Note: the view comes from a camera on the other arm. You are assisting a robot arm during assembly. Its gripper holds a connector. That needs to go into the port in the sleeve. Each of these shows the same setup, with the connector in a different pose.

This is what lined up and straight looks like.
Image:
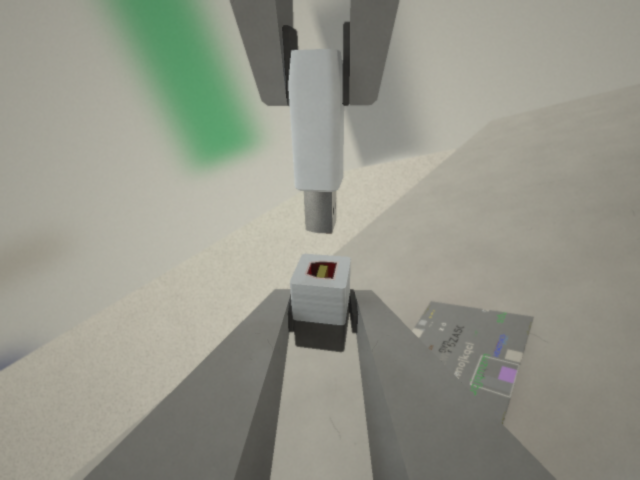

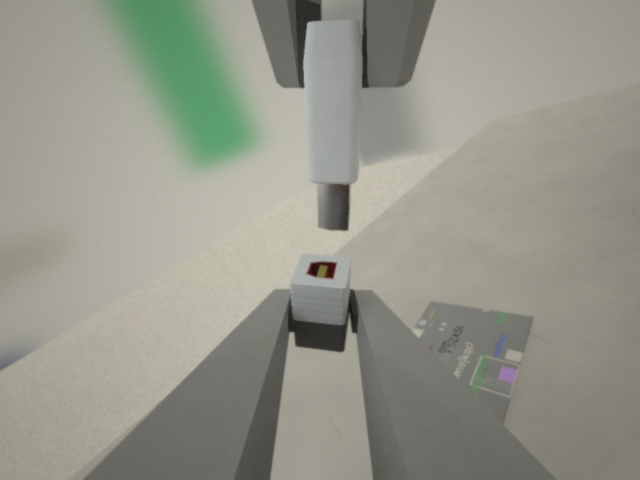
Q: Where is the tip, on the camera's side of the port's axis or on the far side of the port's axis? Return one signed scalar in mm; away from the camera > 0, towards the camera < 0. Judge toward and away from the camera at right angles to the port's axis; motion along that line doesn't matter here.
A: -5.8

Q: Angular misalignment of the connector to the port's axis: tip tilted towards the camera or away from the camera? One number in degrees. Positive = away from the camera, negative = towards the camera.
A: 0
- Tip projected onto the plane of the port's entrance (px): (334, 281)
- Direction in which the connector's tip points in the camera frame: [0.02, 0.88, 0.47]
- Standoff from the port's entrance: 17.4 mm

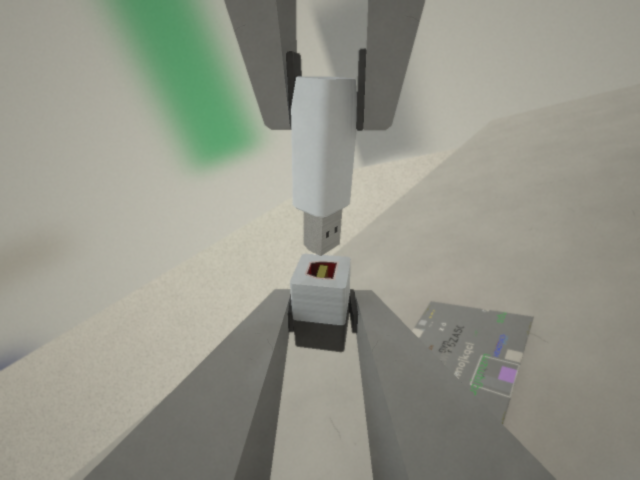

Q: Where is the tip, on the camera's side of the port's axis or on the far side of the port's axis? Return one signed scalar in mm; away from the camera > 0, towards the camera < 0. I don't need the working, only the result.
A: -1.9

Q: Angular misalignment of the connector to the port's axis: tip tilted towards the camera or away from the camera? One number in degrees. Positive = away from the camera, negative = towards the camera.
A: 2
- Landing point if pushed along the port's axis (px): (320, 273)
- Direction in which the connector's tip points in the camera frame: [-0.03, 0.86, 0.51]
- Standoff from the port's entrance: 8.9 mm

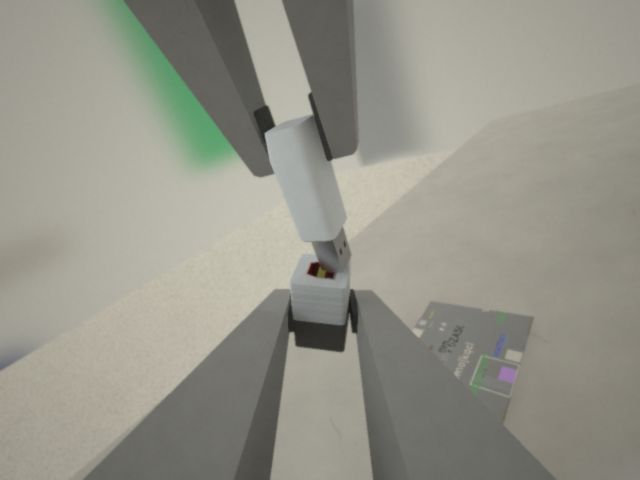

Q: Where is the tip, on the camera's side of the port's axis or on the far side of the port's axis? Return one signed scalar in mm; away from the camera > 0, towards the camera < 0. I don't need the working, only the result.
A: 0.7

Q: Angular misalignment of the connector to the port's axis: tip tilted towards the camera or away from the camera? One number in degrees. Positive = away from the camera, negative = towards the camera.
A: 3
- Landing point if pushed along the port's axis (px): (336, 268)
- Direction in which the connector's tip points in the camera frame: [0.29, 0.83, 0.48]
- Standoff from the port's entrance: 1.3 mm

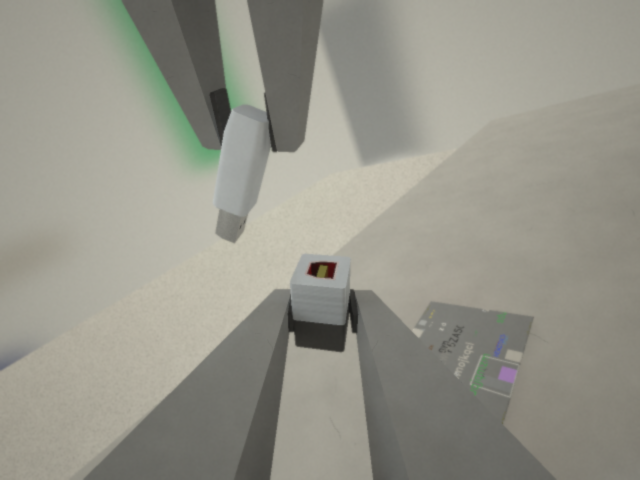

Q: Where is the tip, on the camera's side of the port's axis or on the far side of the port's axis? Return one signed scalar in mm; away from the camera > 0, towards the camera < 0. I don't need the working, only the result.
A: 22.0

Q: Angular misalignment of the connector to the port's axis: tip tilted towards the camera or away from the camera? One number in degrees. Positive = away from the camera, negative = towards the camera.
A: 11
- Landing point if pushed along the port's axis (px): (231, 244)
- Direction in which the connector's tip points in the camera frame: [-0.33, 0.77, 0.55]
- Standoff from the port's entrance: 4.0 mm

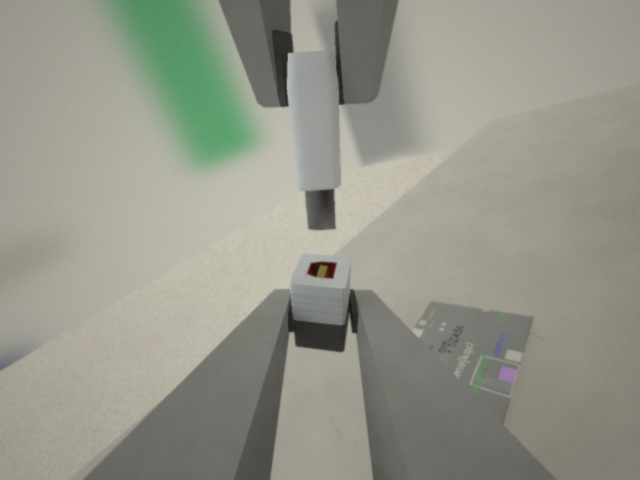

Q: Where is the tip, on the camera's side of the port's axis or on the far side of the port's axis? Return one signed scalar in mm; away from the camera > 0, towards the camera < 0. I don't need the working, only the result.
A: 2.1

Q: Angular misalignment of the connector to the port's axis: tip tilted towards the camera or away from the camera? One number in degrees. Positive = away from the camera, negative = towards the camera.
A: 1
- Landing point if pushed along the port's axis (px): (321, 265)
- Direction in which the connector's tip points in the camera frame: [0.06, 0.87, 0.49]
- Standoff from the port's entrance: 13.6 mm

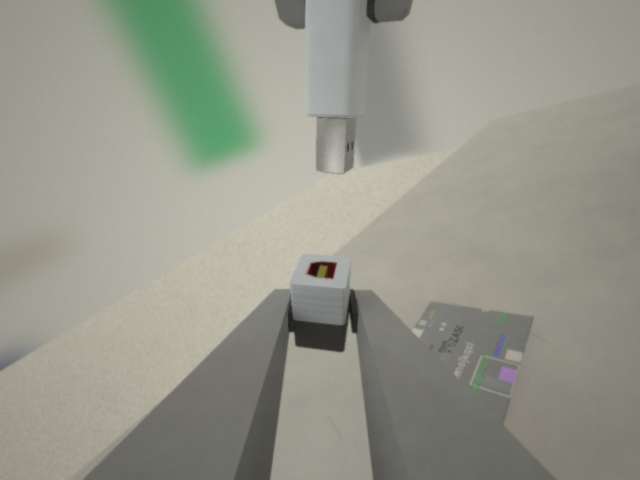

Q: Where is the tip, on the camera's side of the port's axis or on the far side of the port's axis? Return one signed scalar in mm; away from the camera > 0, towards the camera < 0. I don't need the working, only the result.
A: -1.2

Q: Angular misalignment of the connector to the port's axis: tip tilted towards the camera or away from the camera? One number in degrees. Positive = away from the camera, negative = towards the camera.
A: -4
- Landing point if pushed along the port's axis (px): (334, 271)
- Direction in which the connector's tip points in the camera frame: [-0.01, 0.91, 0.41]
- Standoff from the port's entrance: 29.5 mm

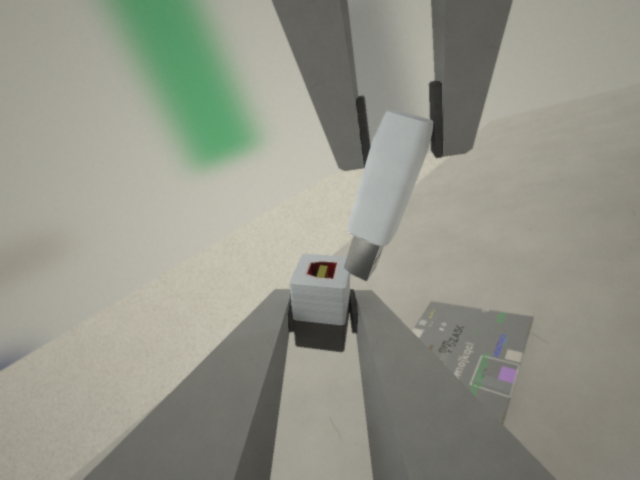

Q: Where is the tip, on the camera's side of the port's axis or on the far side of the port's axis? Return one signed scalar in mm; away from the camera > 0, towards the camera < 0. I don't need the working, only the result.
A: -3.4

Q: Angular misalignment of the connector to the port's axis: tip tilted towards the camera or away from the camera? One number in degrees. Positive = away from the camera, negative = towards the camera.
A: 1
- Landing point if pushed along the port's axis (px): (358, 276)
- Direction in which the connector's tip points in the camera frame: [-0.21, 0.85, 0.49]
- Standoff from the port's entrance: 2.4 mm
